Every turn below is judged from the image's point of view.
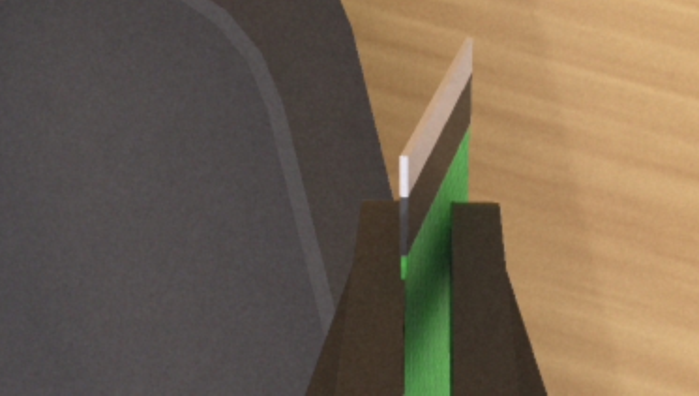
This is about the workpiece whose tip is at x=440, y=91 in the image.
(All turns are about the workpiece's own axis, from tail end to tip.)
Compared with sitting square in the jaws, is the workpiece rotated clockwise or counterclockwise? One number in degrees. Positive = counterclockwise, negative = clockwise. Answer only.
-12.8
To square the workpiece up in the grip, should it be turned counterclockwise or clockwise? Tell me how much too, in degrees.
counterclockwise, 12.8°
